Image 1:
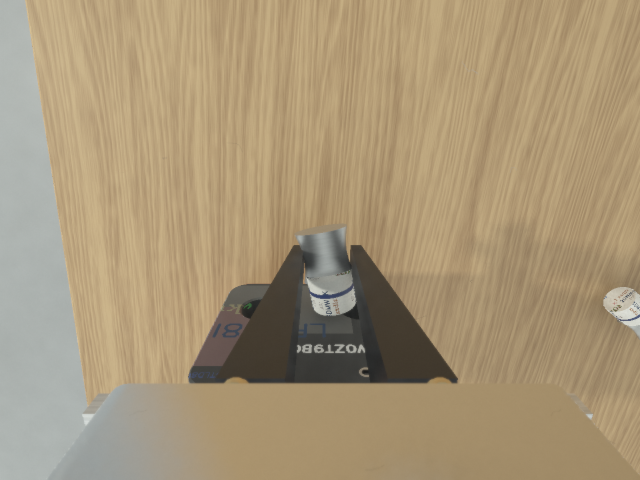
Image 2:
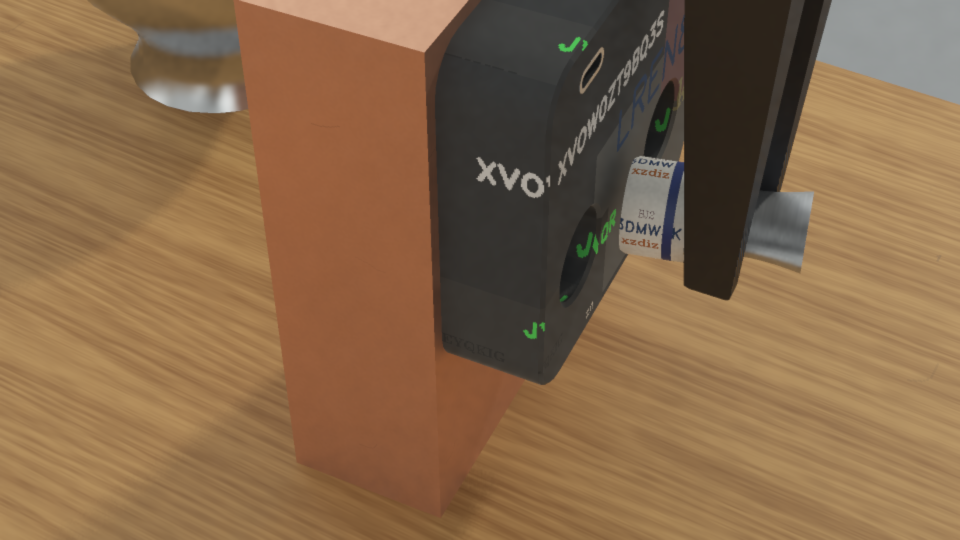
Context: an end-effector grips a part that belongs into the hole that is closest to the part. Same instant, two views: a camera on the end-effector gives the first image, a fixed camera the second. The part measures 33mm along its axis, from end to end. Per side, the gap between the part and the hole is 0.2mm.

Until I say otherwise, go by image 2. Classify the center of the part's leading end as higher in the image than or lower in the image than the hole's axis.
higher
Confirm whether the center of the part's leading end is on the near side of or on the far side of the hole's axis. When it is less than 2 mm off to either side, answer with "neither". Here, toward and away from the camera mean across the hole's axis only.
far side
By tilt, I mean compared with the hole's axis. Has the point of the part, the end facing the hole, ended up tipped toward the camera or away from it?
Toward the camera
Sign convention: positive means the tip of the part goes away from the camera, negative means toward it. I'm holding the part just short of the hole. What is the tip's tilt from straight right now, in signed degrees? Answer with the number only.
-7
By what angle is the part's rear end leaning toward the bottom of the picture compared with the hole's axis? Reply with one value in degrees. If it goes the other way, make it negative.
-8
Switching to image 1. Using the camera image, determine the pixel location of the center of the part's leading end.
(334, 304)
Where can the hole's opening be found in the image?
(361, 307)
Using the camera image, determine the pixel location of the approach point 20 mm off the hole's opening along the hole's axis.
(363, 264)
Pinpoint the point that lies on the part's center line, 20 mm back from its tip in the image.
(326, 260)
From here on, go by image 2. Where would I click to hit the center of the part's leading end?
(628, 204)
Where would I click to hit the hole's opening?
(581, 255)
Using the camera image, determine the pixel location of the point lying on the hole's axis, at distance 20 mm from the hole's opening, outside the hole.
(684, 288)
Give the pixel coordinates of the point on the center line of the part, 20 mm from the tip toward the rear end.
(736, 220)
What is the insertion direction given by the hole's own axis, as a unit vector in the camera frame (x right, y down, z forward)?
[-0.90, -0.30, 0.31]
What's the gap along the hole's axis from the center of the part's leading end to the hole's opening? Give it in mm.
4 mm
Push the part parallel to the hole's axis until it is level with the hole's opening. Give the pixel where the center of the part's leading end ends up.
(606, 197)
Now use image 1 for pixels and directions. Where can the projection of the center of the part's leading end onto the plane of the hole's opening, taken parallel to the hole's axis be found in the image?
(334, 313)
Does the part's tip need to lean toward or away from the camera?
It needs to lean toward the camera.
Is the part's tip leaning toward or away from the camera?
It's leaning away from the camera.
